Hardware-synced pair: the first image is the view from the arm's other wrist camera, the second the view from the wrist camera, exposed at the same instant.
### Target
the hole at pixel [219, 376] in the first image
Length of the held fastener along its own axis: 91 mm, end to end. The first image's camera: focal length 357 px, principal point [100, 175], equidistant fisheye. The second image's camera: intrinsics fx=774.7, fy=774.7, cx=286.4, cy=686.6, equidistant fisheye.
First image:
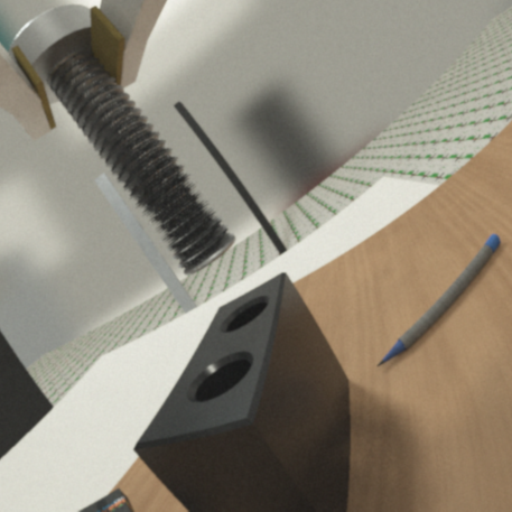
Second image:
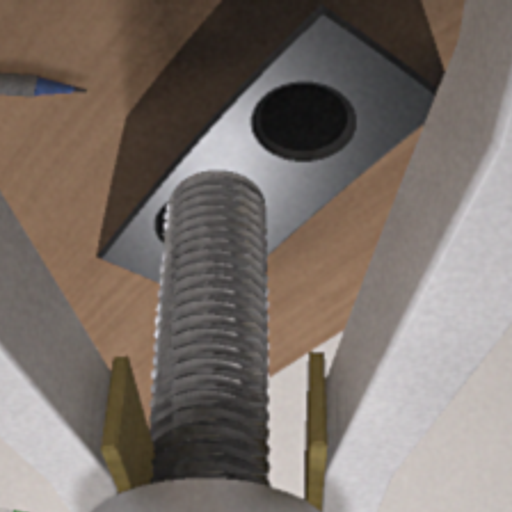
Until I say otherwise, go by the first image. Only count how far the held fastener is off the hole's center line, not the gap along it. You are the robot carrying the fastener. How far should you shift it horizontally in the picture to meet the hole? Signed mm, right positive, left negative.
-18.3 mm

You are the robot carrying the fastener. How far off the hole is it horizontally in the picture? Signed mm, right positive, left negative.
+18.3 mm
